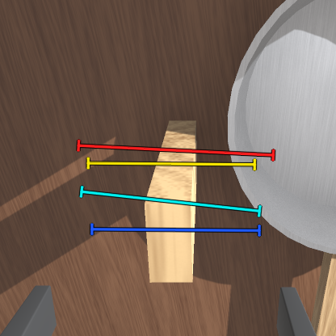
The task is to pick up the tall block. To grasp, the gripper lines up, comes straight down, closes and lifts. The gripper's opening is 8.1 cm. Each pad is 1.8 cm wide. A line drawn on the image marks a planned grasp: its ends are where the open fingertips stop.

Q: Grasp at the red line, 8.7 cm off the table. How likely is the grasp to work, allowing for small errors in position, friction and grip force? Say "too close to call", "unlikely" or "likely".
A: unlikely
